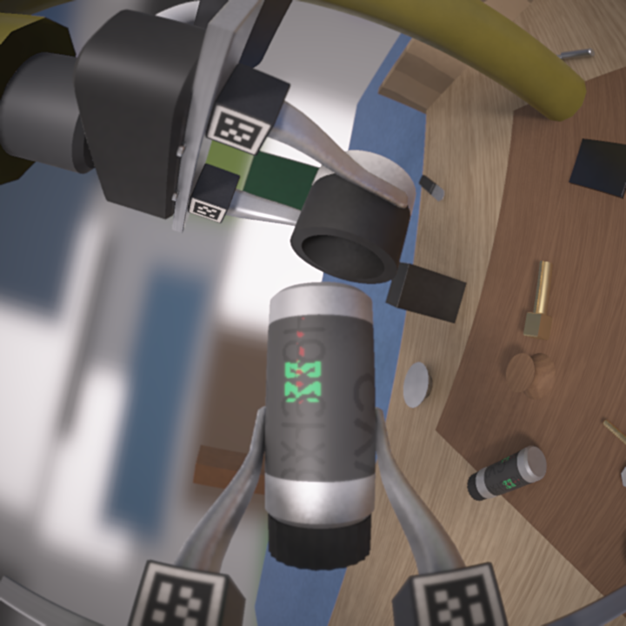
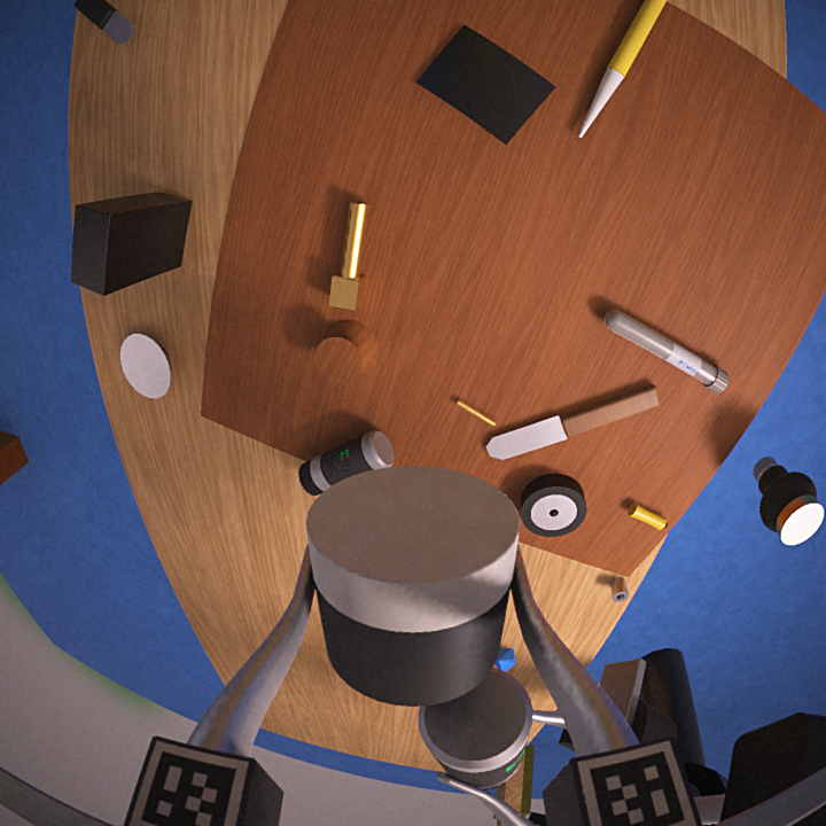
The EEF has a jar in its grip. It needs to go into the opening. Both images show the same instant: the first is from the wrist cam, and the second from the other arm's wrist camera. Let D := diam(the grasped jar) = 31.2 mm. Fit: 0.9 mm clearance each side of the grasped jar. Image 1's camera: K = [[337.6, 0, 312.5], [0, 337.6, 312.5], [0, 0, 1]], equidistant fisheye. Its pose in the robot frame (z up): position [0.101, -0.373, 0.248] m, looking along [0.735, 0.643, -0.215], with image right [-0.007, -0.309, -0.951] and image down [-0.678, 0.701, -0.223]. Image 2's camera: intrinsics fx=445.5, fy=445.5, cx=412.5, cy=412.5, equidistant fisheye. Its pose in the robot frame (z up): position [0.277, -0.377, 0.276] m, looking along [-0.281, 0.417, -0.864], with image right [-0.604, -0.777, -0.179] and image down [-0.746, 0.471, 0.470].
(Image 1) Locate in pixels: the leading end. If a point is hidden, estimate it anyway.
[320, 298]

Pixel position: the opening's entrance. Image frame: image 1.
[342, 258]

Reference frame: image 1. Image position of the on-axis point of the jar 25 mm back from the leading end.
[320, 380]

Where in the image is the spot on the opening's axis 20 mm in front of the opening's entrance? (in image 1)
[326, 306]

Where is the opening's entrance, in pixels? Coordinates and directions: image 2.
[412, 635]

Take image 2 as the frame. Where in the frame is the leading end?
[474, 713]

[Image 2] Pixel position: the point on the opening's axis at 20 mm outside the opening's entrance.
[412, 681]

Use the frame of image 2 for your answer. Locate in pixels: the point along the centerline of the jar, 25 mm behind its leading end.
[478, 733]

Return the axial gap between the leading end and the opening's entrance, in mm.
23

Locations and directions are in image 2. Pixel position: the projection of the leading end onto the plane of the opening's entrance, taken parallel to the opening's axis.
[484, 663]

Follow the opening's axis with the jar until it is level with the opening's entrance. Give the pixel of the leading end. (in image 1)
[343, 234]

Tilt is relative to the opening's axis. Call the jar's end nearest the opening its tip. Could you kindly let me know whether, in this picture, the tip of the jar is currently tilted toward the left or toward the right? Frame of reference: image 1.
The tip is tilted toward the left.

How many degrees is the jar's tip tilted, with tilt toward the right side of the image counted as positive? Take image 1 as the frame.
-18°

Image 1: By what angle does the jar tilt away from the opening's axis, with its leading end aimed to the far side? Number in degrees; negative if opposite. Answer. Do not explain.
3

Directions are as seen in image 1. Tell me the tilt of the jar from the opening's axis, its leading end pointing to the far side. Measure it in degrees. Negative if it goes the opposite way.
3

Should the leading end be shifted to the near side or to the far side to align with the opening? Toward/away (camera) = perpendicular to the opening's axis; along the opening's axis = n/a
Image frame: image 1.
far side

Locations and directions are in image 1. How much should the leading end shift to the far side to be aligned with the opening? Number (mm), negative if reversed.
19

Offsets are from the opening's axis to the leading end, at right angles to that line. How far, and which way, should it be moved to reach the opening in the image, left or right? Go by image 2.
17 mm left

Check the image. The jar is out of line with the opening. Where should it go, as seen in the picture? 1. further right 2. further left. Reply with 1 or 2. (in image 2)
2

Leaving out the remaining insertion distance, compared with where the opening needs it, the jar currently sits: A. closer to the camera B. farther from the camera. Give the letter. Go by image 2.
A

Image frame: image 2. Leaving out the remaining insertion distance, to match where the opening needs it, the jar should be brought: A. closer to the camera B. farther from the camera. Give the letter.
B
